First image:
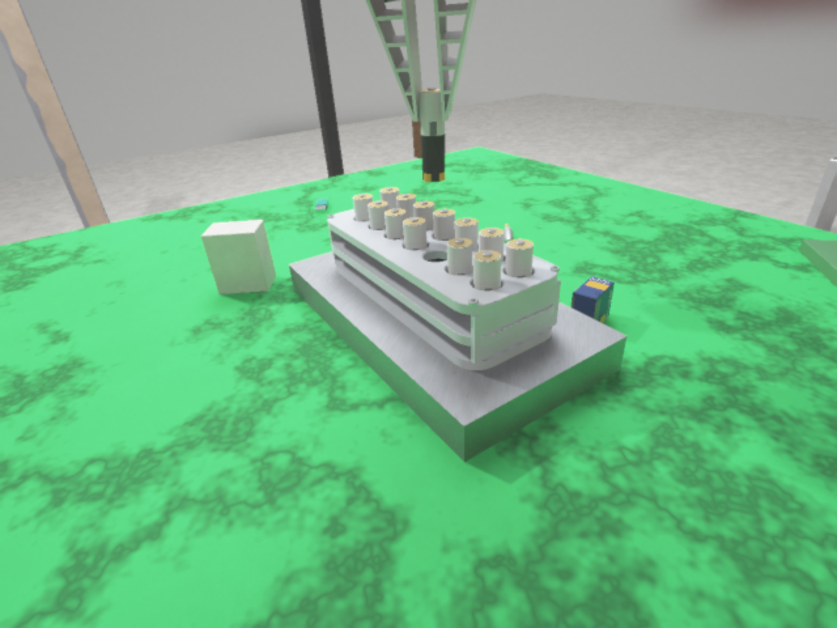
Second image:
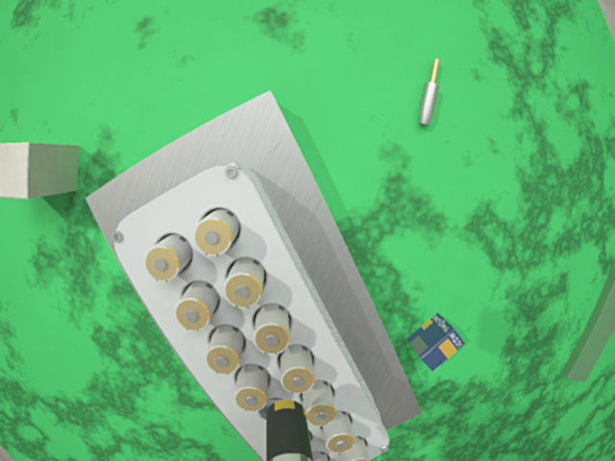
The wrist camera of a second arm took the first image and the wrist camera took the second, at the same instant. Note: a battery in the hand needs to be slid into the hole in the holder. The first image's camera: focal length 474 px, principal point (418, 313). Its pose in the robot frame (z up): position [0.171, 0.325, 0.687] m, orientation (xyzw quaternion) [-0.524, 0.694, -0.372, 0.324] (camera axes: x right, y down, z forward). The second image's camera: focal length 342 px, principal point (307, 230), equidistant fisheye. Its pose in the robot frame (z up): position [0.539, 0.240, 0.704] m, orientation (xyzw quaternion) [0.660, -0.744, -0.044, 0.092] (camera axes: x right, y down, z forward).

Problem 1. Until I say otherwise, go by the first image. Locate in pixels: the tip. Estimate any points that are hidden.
(434, 179)
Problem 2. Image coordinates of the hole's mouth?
(436, 255)
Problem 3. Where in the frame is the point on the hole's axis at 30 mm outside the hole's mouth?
(434, 207)
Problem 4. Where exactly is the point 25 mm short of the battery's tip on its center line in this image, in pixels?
(432, 137)
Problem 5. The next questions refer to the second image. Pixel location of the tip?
(286, 413)
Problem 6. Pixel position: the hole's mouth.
(275, 411)
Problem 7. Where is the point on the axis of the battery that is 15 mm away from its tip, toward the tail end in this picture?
(288, 442)
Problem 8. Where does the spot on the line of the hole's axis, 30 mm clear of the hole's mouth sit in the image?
(276, 454)
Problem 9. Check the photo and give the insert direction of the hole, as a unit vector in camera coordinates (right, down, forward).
[-0.08, -0.19, 0.98]
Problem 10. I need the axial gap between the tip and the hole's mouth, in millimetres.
36.9
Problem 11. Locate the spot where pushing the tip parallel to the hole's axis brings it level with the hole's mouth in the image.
(283, 360)
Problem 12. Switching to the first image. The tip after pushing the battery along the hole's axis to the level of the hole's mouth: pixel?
(436, 236)
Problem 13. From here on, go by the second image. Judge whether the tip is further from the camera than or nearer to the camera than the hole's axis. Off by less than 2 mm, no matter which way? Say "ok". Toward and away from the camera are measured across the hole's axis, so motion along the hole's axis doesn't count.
nearer
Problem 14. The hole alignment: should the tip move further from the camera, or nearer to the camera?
further
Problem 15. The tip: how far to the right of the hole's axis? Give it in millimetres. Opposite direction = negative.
+4.2
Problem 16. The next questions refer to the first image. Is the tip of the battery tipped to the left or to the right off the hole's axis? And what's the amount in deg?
1.0 degrees left
